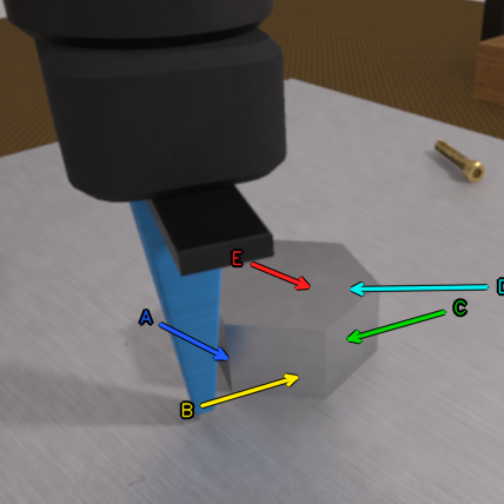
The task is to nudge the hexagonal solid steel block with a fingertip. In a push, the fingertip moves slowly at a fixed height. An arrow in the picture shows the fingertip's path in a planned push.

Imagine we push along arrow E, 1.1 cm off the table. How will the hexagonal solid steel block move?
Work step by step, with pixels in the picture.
The push goes from (252, 264) to (307, 286).
In the picture, it goes mostly right.
The center of mass is at (290, 313). Projected to the push's height, it's at (291, 323).
The push's line passes above the center of mass.
Pushing right, above the center of mass, turns it clockwise.
Answer: It slides, and turns clockwise by about 20° (seen from above).
